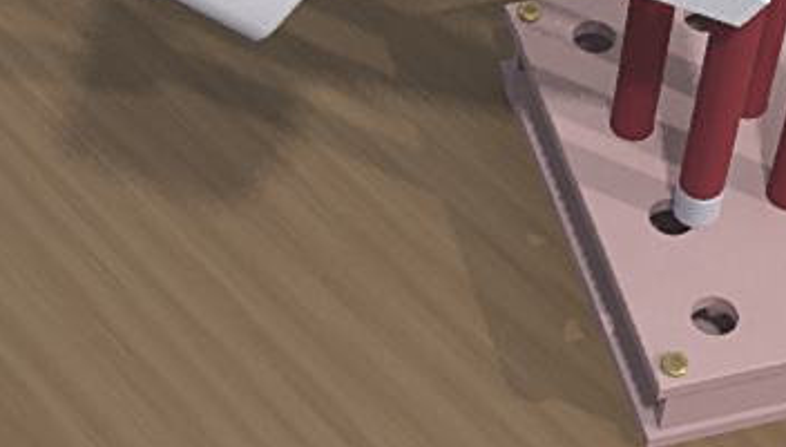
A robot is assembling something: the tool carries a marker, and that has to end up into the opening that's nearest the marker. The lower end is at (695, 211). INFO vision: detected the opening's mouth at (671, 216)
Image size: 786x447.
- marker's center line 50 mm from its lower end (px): (724, 80)
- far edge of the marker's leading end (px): (698, 197)
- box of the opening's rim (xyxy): [648, 198, 695, 235]
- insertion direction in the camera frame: [-0.05, 0.54, 0.84]
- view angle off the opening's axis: 39.3°
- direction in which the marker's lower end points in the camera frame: [-0.05, 0.54, 0.84]
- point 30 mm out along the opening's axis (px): (687, 141)
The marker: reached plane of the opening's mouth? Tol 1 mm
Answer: yes
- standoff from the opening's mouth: 0 mm
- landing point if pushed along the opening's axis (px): (695, 212)
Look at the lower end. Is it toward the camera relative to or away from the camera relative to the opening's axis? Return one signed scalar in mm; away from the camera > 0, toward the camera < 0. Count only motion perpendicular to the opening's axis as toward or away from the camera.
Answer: 3
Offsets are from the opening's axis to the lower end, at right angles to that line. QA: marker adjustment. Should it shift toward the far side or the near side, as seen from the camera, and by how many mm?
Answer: Near side, 3 mm
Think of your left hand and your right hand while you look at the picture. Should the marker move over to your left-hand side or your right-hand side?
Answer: It should move over to the left-hand side.
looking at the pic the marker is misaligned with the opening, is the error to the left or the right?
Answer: to the right
